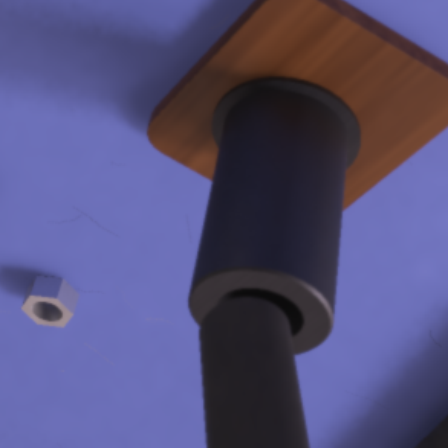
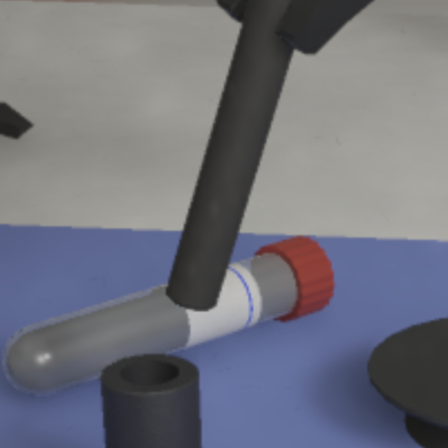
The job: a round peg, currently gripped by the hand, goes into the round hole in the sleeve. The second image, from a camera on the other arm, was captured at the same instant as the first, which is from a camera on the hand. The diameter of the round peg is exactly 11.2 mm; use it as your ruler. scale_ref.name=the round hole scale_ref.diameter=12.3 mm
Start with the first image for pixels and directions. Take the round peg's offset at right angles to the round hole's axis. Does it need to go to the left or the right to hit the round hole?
right

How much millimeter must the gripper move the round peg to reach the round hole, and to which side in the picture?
2 mm to the right

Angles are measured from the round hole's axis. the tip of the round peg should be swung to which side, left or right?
right

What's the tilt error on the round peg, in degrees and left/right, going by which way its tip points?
11° left

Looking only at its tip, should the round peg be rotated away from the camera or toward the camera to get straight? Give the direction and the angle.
Toward the camera, 13°

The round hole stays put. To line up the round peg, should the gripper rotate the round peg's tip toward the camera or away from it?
Rotate the tip 13° toward the camera.

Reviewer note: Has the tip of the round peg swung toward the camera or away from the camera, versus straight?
The tip has swung 13° away from the camera.

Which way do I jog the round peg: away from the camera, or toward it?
away
